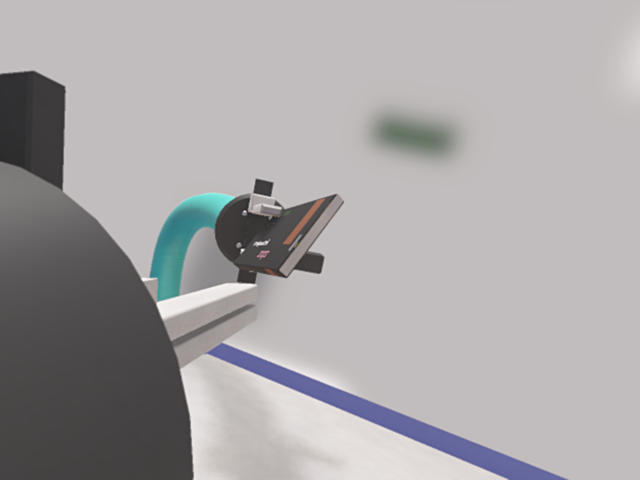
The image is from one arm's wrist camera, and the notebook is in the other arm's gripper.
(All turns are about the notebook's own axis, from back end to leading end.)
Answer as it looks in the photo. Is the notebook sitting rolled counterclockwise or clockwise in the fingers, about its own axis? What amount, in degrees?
32 degrees clockwise
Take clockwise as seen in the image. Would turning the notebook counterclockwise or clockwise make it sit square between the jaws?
Counterclockwise
